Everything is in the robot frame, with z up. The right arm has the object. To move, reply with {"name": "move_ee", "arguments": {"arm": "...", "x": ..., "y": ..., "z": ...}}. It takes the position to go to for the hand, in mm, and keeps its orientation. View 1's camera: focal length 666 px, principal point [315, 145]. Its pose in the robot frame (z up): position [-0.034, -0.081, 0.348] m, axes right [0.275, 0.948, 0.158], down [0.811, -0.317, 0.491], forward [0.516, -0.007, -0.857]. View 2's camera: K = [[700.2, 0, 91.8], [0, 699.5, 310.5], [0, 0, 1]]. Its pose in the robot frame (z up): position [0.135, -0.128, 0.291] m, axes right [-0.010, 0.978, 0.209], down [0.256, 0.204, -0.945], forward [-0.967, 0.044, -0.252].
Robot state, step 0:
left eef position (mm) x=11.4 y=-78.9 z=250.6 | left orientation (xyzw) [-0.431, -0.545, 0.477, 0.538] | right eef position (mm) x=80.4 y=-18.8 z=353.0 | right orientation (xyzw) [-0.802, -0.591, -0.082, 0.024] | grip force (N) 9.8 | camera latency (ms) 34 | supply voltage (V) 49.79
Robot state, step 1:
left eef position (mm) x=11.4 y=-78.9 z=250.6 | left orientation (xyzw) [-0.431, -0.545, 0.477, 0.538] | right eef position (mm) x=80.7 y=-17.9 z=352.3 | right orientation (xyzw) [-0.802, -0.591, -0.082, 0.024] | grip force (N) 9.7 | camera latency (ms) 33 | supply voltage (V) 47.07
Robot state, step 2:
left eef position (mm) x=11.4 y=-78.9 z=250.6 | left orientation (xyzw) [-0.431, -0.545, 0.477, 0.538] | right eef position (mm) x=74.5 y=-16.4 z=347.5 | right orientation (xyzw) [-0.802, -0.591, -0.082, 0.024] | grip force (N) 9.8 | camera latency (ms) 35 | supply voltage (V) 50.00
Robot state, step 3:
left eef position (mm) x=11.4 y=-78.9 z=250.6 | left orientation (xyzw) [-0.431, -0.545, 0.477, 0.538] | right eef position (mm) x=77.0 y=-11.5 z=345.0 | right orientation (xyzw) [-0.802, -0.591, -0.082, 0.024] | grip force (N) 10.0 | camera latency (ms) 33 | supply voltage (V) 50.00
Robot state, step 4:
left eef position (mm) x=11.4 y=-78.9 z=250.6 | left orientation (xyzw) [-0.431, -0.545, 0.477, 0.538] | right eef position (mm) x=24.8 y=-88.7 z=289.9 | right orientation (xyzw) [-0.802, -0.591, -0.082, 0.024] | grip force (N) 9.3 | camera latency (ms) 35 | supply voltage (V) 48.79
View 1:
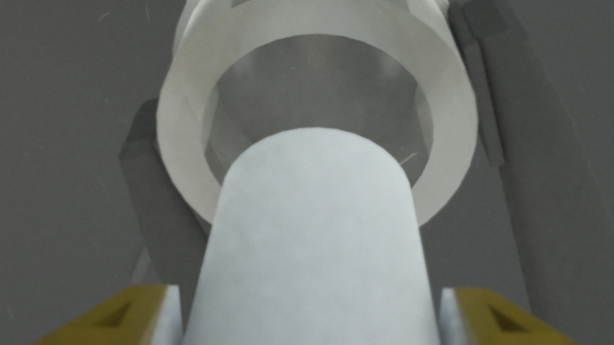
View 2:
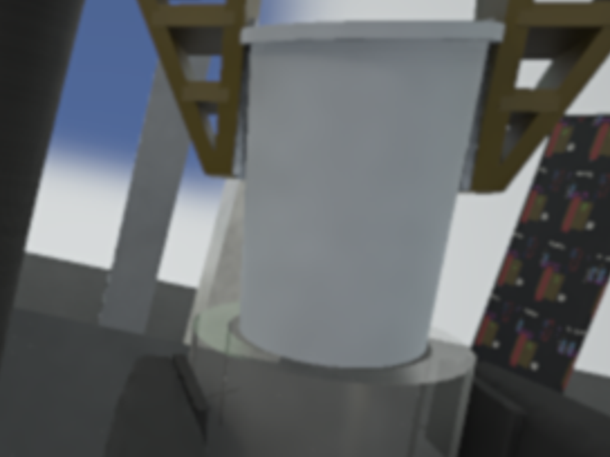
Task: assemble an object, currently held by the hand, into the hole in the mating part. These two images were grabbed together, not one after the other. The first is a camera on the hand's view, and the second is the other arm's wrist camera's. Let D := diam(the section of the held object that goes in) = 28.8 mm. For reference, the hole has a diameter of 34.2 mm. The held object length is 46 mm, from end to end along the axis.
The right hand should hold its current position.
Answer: {"name": "move_ee", "arguments": {"arm": "right", "x": 24.8, "y": -88.7, "z": 289.9}}
